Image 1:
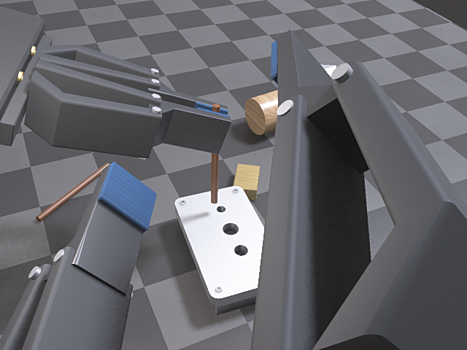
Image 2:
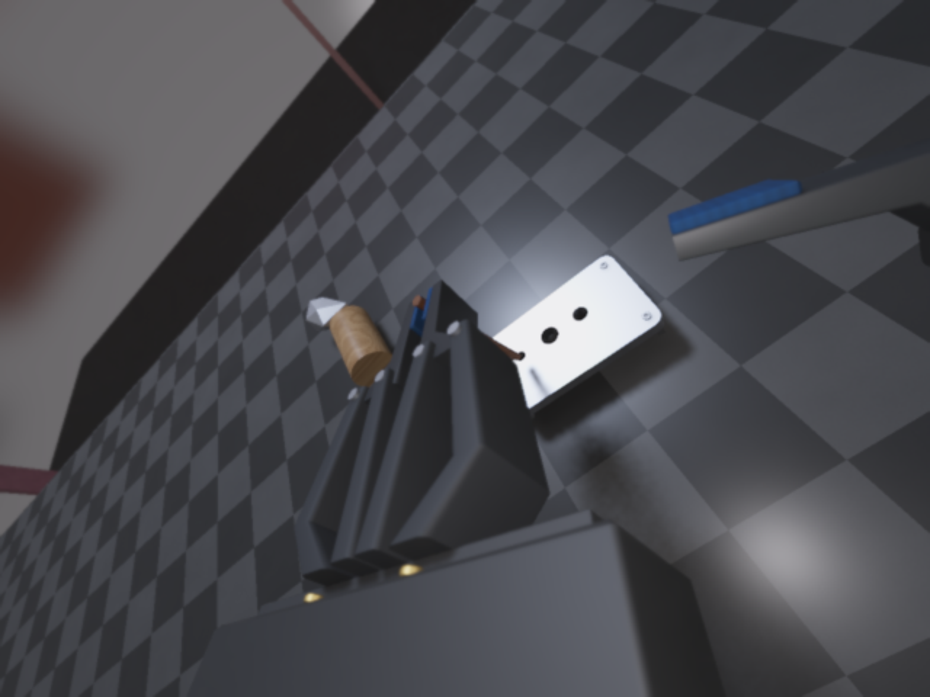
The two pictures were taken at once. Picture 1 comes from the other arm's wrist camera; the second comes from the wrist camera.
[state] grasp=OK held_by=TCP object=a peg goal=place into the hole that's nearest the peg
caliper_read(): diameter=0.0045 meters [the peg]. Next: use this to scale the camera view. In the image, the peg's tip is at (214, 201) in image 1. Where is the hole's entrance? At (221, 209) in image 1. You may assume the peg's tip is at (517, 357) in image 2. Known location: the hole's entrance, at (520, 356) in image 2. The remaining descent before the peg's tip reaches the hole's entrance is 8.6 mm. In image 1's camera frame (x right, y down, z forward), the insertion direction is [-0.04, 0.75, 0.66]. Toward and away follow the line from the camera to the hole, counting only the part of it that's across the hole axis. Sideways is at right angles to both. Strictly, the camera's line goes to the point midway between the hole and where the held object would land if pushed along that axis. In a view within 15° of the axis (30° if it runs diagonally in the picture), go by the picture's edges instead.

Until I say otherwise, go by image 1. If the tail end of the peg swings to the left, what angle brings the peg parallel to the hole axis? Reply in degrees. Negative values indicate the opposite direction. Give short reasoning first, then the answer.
Tip at (214, 201)
50 mm back along its center line: (215, 134)
If it were straight, that would be at (215, 139)
The difference has a component of 0.2 px to the left
At about 1.72 px/mm, that's 0.2 / 1.72 = 0.1 mm
Its tail end leans asin(0.1 / 50) = 0° that way
Answer: 0
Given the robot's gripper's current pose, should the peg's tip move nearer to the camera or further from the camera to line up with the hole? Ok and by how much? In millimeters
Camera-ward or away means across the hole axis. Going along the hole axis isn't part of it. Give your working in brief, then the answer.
Image 1: tip at (214, 201), hole at (221, 209)
Image 2: tip at (517, 357), hole at (520, 356)
Let g be the gap along the axis, d the offset away from image 1's camera, and s the offset to the right in image 1
s ≈ -4.6 mm
In image 1 it looks 4.6 mm out along the axis: 0.7 g + 0.71 d + 0.01 s = 4.6
In image 2 it looks 1.5 mm across the axis (down is positive): 0.76 d - 0.65 s = 1.5
Solving: g = 8.6 mm, d = -2.0 mm
Answer: Further, 2.0 mm
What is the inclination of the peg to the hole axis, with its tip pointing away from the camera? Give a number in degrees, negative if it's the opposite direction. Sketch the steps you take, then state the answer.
If it were straight, the peg would be seen about 46° from end-on
It's seen about 52° from end-on
Its tail end leans 52 - 46 = 6° further from the camera, so its tip points nearer to the camera
Answer: -6
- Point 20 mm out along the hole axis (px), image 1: (221, 186)
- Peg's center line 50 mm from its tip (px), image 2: (449, 319)
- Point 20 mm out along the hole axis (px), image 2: (501, 341)
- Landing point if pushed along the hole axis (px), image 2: (524, 362)
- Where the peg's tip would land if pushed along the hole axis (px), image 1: (214, 211)
